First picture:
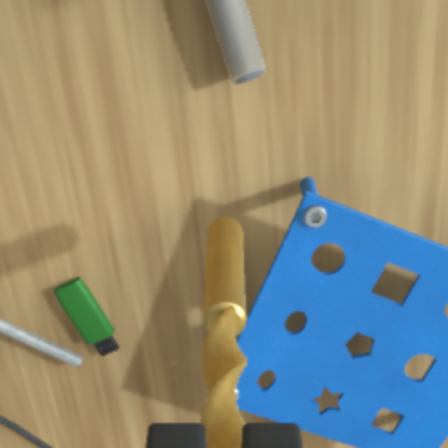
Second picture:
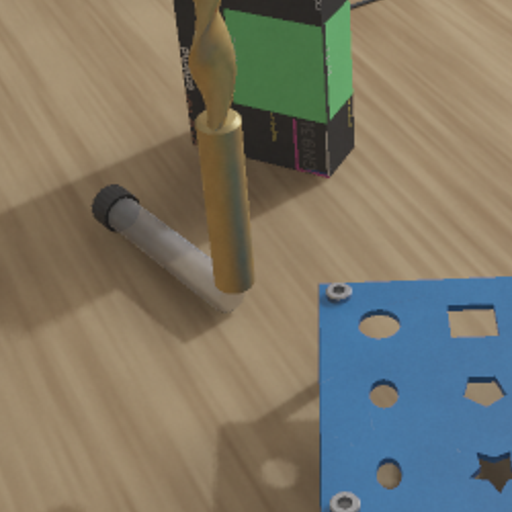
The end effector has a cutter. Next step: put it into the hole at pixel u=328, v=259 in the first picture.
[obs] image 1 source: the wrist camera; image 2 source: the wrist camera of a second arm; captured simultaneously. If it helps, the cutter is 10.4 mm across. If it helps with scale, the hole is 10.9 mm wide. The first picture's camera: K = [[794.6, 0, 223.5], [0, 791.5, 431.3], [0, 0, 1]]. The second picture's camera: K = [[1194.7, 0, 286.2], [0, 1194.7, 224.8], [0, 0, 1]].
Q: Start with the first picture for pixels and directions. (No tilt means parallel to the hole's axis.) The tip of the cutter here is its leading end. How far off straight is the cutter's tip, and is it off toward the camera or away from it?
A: 3°, toward the camera
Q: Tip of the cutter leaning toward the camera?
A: Yes
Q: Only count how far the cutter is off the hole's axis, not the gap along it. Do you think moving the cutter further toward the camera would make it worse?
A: Yes
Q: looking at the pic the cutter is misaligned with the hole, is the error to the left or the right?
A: to the left
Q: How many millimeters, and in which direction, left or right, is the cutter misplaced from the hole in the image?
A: 29.9 mm, left
